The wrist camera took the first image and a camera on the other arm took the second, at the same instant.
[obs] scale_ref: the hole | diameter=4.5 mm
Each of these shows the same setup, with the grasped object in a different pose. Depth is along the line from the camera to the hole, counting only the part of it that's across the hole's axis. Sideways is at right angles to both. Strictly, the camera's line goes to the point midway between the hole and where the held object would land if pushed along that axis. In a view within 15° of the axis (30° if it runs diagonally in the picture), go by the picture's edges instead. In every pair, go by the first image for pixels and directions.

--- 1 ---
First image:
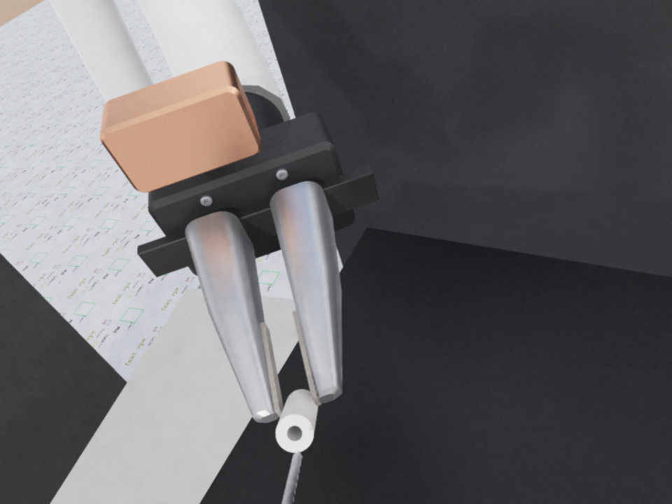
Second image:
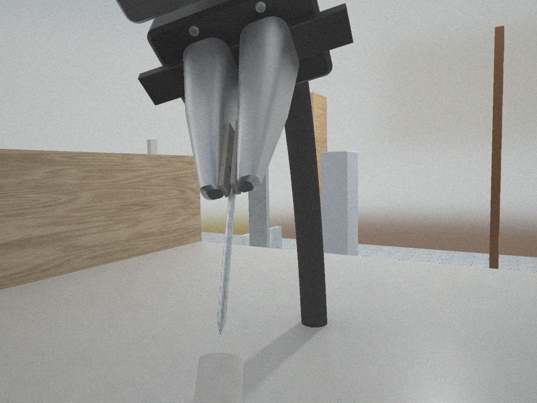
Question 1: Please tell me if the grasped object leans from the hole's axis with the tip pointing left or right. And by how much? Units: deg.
0°
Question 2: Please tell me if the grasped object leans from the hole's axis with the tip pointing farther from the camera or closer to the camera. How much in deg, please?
0°

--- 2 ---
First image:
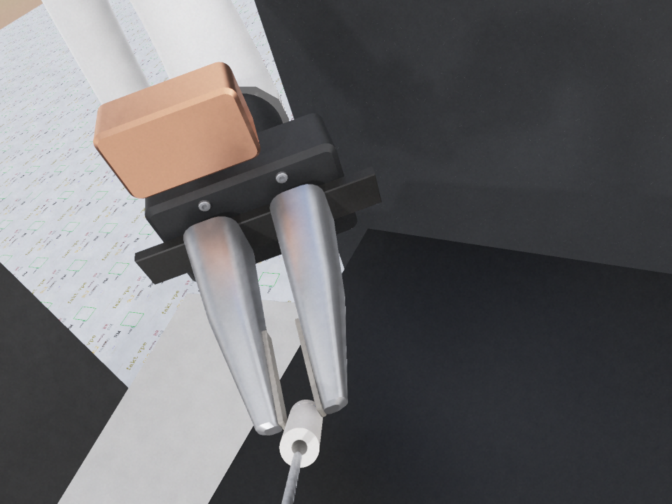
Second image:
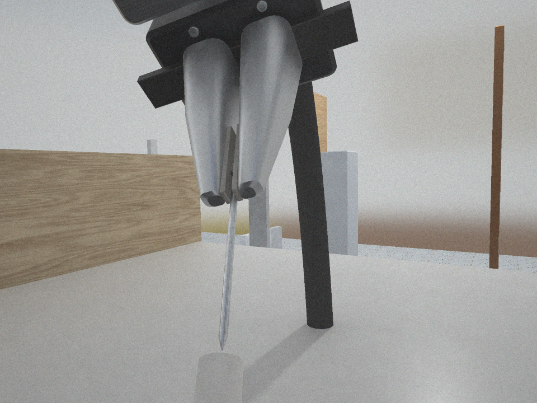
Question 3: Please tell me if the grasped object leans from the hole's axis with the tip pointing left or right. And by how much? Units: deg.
0°
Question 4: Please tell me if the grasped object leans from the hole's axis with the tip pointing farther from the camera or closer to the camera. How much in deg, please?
0°

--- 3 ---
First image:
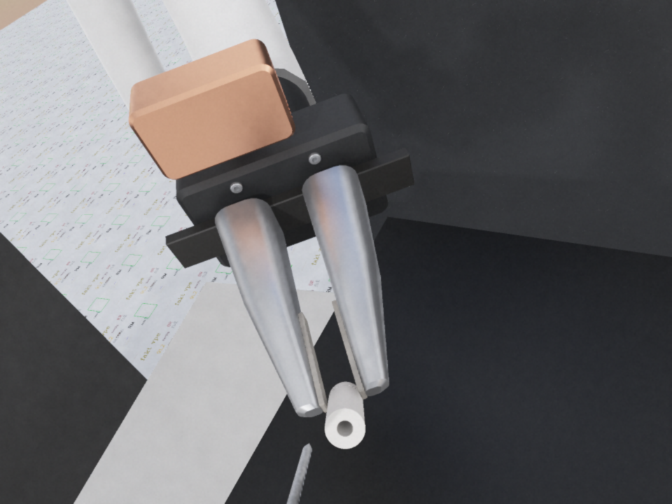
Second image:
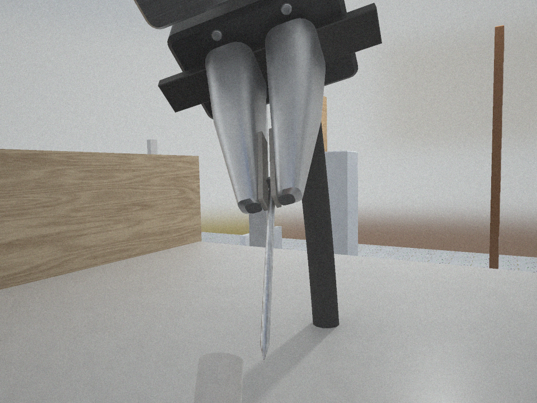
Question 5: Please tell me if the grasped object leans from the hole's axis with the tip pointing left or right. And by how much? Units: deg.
right, 2°
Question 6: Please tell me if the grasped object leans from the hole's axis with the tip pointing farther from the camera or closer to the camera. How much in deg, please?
closer, 2°

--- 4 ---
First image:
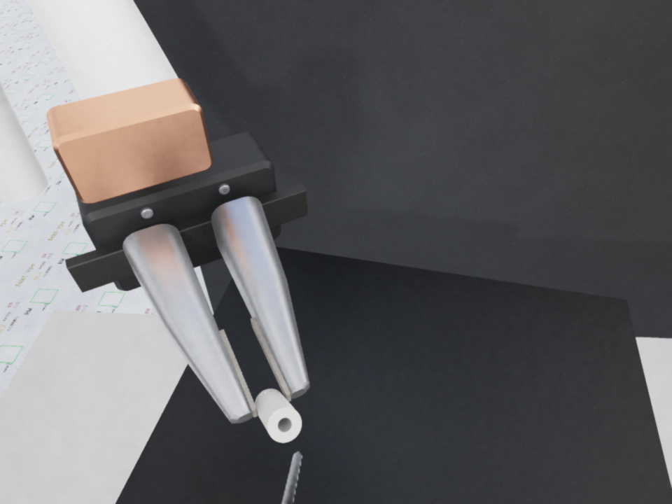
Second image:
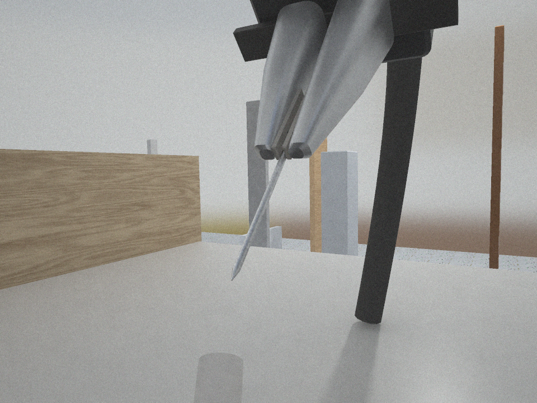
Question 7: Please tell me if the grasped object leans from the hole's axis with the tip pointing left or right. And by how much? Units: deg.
right, 18°
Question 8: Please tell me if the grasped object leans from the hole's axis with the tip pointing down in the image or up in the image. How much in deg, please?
up, 2°

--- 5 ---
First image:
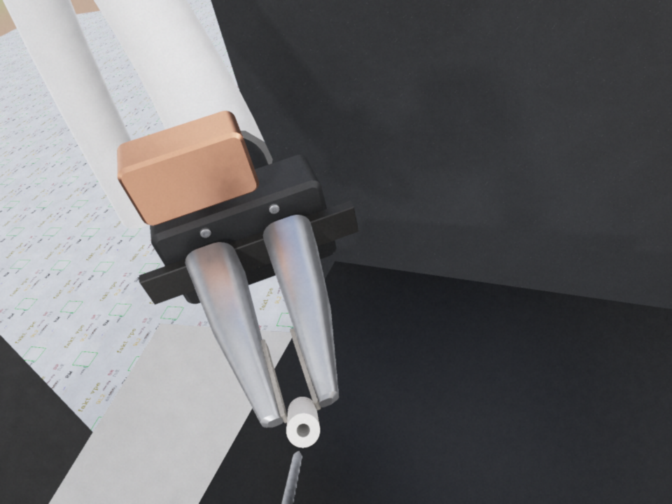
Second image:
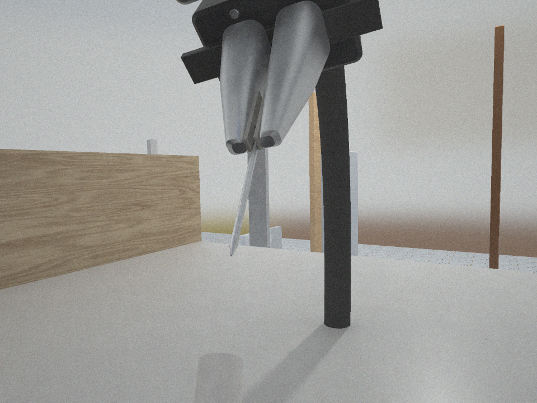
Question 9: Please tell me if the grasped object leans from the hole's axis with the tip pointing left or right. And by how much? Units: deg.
right, 5°
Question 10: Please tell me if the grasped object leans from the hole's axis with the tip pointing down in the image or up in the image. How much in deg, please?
up, 5°

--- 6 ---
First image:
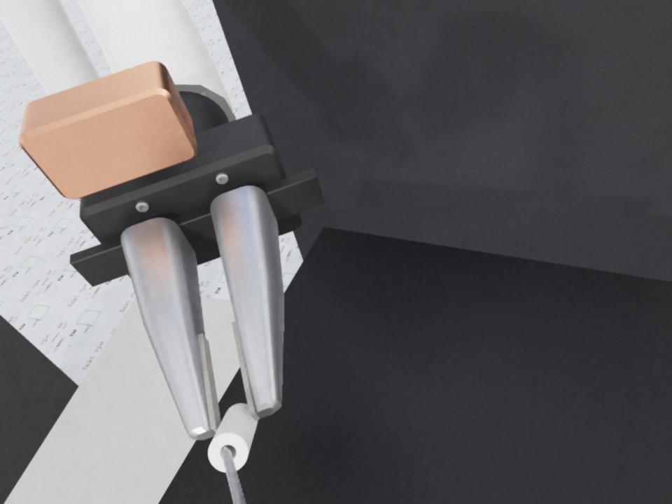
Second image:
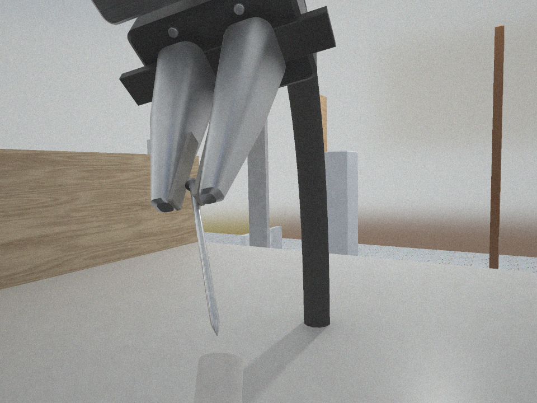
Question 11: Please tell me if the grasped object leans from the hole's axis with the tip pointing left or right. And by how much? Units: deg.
left, 15°
